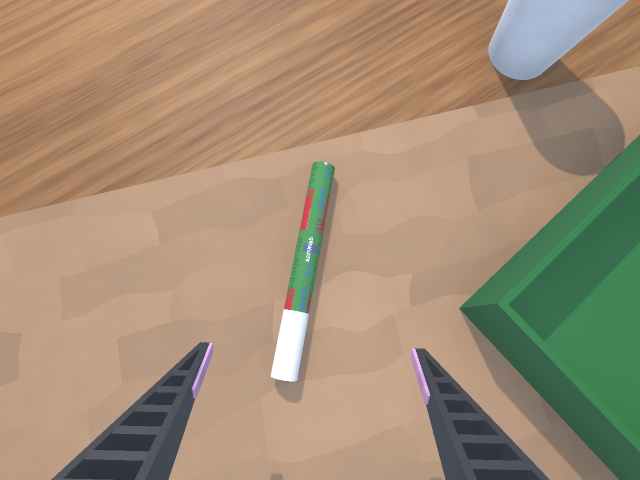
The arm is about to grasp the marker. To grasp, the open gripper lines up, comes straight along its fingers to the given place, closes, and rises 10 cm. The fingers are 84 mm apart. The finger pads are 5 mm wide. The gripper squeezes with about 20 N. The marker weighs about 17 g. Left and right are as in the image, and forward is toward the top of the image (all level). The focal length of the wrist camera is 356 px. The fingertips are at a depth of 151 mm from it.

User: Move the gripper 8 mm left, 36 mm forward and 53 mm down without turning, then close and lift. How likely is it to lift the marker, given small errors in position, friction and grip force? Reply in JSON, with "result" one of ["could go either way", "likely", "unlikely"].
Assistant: {"result": "unlikely"}
